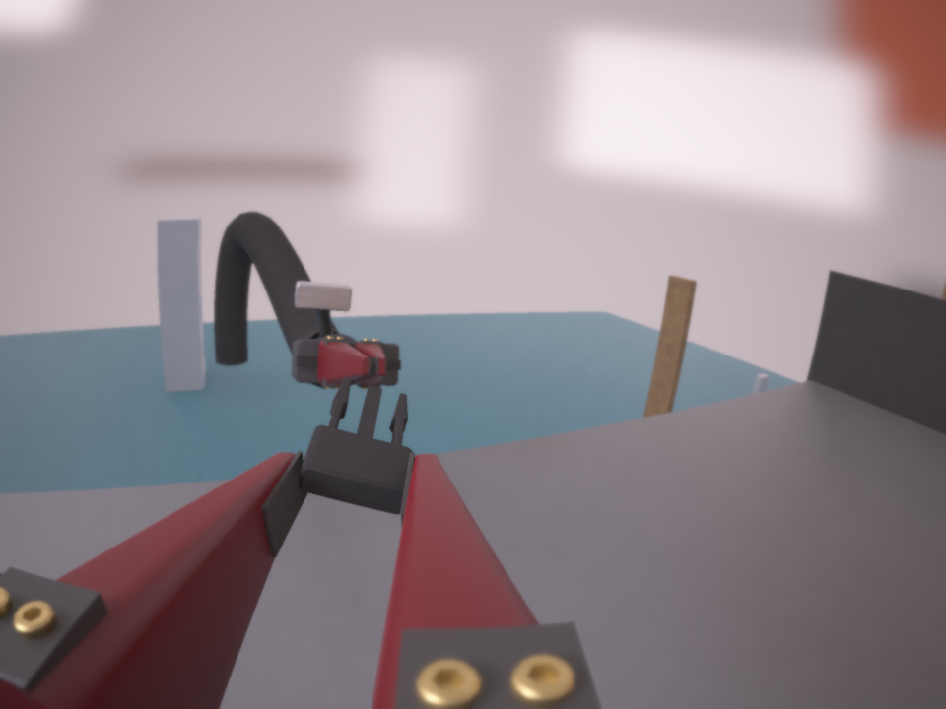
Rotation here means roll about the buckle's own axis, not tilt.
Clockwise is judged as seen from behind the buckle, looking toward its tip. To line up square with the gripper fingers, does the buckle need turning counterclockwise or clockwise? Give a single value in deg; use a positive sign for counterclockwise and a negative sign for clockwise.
18

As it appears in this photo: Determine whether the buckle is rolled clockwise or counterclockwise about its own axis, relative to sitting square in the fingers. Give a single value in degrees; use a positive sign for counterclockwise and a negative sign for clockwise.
-18
